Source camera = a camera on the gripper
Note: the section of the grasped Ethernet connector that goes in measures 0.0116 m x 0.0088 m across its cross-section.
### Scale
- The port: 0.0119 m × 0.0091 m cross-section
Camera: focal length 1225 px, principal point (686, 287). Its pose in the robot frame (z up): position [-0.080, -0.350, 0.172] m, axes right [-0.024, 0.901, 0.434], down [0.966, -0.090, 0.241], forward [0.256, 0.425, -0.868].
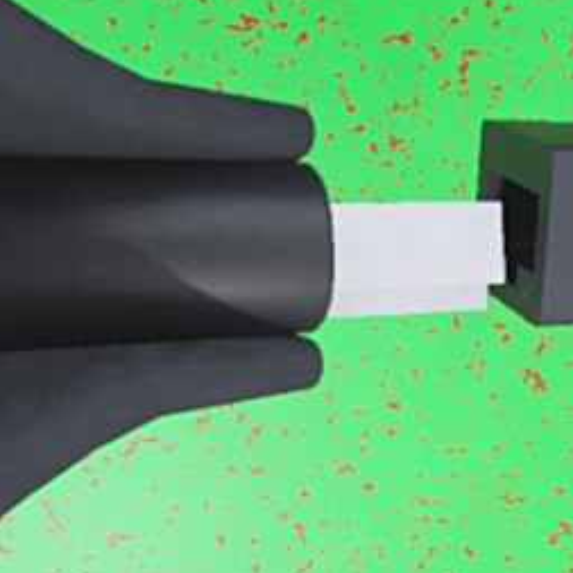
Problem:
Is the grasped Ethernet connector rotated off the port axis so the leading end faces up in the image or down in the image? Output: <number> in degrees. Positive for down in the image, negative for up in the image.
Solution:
0

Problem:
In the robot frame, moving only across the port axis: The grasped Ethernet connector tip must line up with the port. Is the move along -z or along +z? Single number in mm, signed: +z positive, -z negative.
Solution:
+0.3

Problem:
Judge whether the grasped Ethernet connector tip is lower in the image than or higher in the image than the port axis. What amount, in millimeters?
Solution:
Lower, 2.2 mm

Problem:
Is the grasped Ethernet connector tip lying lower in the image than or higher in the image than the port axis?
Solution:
Lower

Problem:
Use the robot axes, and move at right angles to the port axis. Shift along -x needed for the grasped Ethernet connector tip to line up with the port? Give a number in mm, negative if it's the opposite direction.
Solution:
+2.3

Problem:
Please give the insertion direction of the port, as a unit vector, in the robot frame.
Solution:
[0.08, 0.99, -0.08]

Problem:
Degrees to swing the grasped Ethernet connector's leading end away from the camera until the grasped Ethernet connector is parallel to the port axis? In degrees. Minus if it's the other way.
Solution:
-3

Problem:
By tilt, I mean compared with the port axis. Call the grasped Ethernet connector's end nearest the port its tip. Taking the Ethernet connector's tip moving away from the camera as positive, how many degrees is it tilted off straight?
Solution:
3°
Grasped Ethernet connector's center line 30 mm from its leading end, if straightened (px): (92, 252)
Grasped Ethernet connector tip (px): (475, 244)
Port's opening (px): (509, 219)
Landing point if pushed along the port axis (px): (506, 244)

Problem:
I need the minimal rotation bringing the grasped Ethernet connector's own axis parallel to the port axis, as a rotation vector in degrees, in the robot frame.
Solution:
[3, 0, 0]
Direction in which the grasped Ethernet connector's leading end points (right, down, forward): [0.83, -0.04, 0.55]

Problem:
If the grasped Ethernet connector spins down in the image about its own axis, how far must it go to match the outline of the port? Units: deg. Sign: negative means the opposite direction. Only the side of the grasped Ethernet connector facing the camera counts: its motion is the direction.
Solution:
+15

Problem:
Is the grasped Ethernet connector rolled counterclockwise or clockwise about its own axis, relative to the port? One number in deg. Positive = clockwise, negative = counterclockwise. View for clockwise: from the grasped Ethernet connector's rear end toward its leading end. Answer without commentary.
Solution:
-15
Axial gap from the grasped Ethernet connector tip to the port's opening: 2.9 mm
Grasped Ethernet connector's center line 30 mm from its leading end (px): (94, 253)
